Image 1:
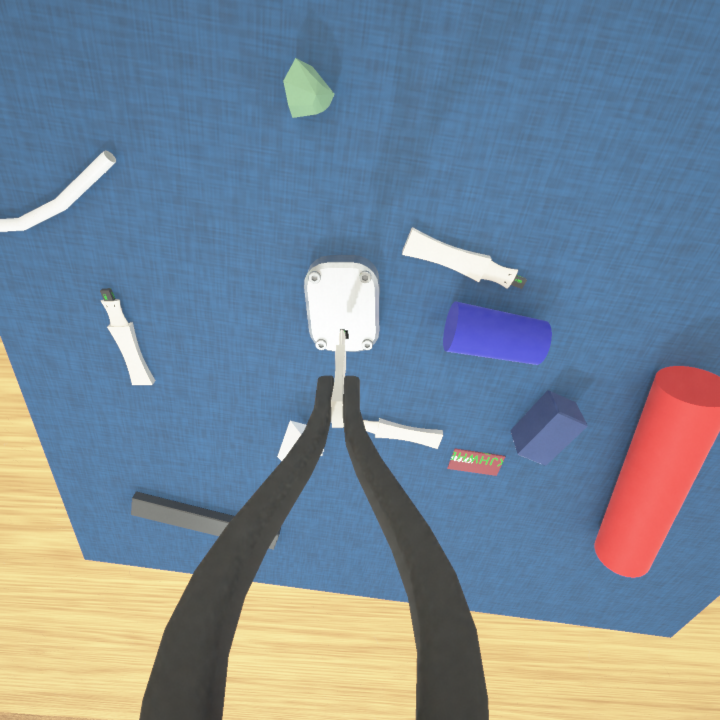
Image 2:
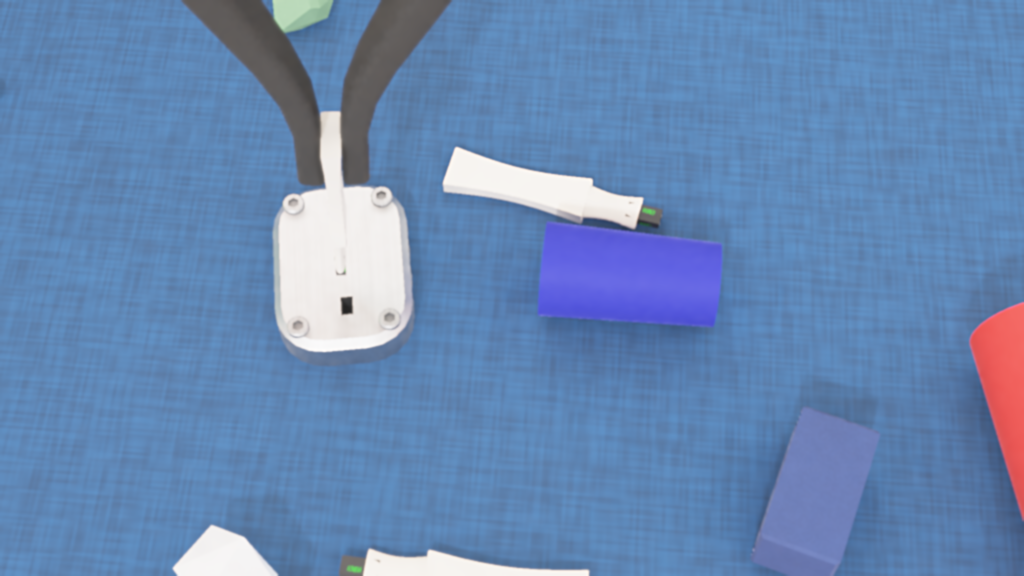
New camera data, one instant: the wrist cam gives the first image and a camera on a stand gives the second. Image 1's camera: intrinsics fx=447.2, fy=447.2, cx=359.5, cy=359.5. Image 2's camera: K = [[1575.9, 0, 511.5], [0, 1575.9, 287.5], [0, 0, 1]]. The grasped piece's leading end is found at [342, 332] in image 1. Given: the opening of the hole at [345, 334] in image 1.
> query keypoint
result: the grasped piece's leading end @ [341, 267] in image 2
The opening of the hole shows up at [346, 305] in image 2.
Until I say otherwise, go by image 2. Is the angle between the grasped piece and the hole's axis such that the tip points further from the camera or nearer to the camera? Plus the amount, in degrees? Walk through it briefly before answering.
If it were straight, the grasped piece would be seen about 29° from end-on
It's seen about 30° from end-on
Its tail end leans 30 - 29 = 1° further from the camera, so its tip points nearer to the camera
=> 1 deg nearer
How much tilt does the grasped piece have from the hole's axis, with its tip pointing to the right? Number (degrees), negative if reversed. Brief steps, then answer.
Tip at [341, 267]
50 mm back along its center line: [331, 146]
If it were straight, that would be at [316, 149]
The difference has a component of 15.1 px to the right
At about 4.94 px/mm, that's 15.1 / 4.94 = 3.1 mm
Its tail end leans asin(3.1 / 50) = 4° that way, so its tip points to the left
=> -4
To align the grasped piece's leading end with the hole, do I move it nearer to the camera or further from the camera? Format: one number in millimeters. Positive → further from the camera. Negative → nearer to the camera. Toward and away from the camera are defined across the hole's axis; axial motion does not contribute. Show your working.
Image 2: tip at [341, 267], hole at [346, 305]
Image 1: tip at [342, 332], hole at [345, 334]
Let g be the gap along the axis, d the offset away from image 2's camera, and s the offset to the right in image 2
s ≈ 0.5 mm
In image 2 it looks 8.8 mm out along the axis: 0.47 g + 0.88 d = 8.8
In image 1 it looks -0.7 mm out along the axis: 0.52 g - 0.81 d - 0.27 s = -0.7
Solving: g = 7.9 mm, d = 5.8 mm
=> -5.8
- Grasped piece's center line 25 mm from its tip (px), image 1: [340, 365]
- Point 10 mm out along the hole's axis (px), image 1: [343, 346]
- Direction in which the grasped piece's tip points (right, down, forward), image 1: [0.00, -0.55, 0.83]
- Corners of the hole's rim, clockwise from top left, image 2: [340, 296], [352, 295], [353, 314], [340, 315]
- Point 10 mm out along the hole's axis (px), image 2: [342, 285]
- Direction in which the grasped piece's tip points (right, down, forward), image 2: [-0.06, 0.48, 0.87]
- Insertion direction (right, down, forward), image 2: [0.00, 0.47, 0.88]
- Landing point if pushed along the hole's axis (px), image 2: [344, 283]
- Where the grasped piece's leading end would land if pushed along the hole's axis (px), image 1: [344, 323]
